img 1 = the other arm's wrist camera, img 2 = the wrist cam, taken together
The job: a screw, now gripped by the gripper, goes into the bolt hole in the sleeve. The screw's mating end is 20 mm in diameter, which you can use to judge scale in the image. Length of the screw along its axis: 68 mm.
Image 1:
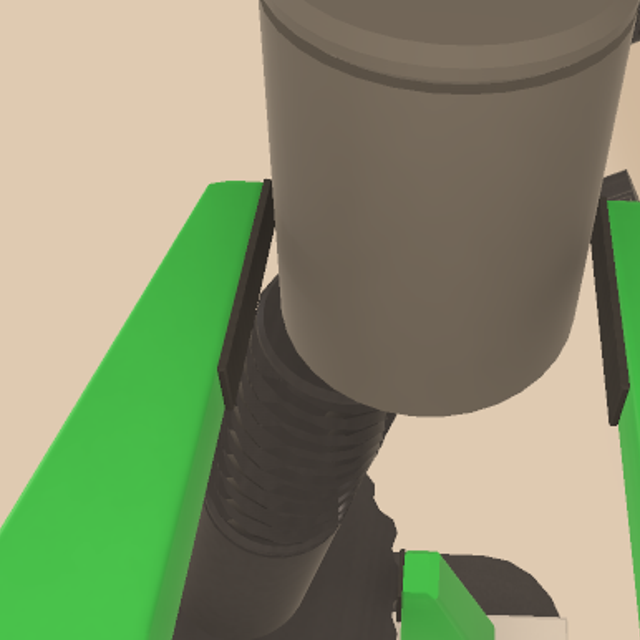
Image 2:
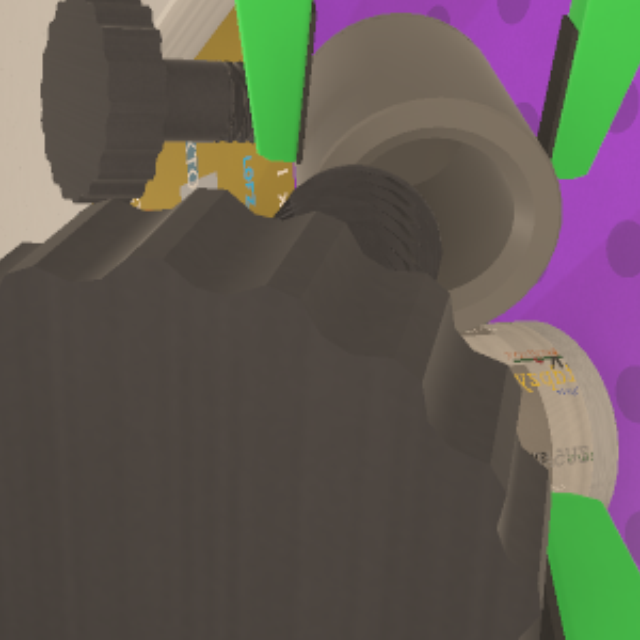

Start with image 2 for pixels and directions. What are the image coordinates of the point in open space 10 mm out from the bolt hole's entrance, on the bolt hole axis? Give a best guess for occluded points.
[443, 259]

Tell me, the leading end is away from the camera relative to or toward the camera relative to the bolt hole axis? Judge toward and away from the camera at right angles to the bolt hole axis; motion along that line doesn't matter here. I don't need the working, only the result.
Toward

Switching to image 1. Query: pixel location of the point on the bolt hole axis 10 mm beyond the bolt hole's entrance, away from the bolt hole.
[426, 345]

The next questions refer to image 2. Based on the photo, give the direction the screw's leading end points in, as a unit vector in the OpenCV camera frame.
[0.28, -0.38, 0.88]

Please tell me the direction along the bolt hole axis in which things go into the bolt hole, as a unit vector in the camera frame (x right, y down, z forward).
[0.01, -0.45, 0.89]

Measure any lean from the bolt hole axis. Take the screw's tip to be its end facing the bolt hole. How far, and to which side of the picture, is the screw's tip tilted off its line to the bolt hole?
14° to the right

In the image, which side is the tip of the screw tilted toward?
Right

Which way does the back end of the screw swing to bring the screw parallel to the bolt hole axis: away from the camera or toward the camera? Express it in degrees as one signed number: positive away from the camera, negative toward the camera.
8

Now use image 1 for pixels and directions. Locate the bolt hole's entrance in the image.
[430, 287]

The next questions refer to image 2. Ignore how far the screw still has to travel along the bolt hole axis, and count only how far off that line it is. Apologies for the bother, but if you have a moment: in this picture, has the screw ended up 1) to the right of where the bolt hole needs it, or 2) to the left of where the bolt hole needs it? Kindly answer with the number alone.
2

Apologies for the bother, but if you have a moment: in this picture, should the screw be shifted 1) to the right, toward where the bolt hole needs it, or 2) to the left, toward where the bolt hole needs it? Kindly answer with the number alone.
1

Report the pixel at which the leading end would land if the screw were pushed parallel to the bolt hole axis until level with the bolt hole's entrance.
[354, 220]

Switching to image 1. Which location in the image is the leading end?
[344, 322]

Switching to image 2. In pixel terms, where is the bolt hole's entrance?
[431, 224]

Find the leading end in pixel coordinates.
[359, 243]

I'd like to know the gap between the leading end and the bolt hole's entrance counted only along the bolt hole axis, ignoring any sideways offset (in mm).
7 mm

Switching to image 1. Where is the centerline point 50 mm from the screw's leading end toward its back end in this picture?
[249, 549]

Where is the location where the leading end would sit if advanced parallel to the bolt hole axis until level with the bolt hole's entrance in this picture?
[343, 282]

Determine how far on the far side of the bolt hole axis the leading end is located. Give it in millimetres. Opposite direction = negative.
1
